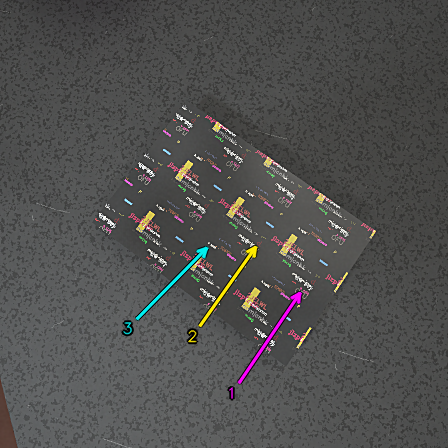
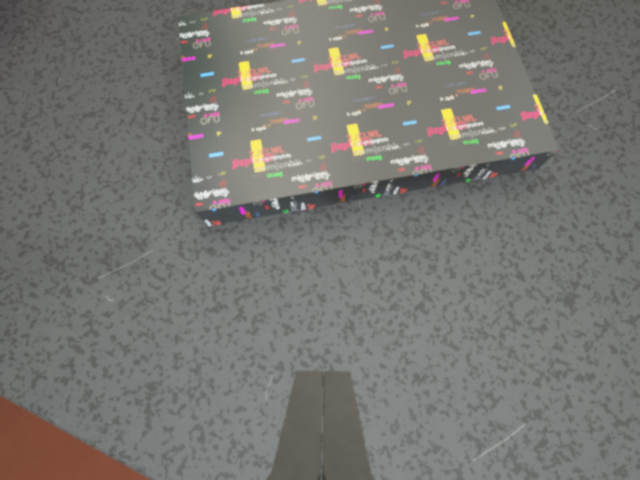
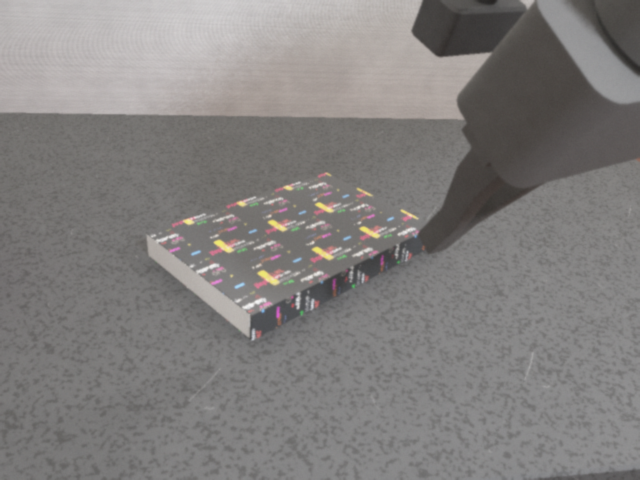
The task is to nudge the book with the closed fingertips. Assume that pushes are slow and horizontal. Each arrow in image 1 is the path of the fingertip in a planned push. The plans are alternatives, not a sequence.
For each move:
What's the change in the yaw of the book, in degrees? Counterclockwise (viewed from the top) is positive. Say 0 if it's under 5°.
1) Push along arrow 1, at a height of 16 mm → 23
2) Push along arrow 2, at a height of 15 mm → 18
